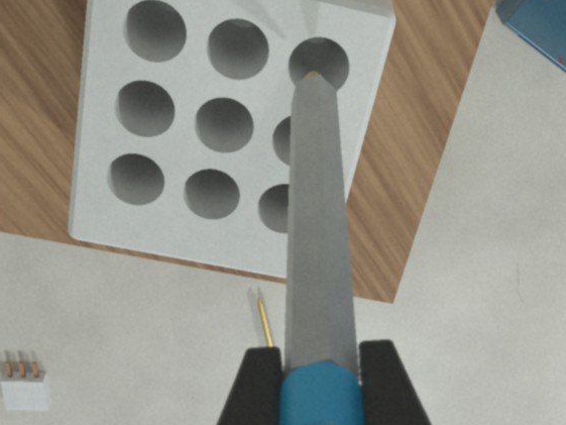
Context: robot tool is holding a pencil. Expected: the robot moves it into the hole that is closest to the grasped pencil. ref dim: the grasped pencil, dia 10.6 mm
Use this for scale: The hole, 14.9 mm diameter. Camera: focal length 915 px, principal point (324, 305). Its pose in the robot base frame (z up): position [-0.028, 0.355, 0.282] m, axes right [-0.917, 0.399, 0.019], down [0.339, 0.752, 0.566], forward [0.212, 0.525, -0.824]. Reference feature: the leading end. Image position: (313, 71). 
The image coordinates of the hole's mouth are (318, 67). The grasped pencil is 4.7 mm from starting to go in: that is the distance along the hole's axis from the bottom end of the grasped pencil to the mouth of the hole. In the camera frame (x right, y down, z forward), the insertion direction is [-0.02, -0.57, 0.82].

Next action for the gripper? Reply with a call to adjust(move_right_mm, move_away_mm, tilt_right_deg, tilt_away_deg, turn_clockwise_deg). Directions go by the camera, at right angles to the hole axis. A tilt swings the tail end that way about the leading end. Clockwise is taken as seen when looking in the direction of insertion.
adjust(1.4, 0.7, 0, 0, 0)
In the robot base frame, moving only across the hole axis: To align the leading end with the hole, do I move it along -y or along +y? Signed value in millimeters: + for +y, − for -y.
1.2
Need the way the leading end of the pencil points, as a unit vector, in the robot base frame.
[0.00, 0.00, -1.00]
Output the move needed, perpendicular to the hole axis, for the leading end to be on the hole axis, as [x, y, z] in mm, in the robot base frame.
[-1.0, 1.2, 0.0]
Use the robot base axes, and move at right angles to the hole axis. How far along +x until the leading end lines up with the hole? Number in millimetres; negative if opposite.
-1.0
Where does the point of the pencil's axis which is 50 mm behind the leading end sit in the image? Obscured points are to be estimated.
(315, 164)
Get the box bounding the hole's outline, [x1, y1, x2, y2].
[287, 37, 349, 96]
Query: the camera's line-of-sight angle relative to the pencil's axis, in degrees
20 deg
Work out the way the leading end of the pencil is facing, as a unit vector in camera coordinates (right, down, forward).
[-0.02, -0.57, 0.82]
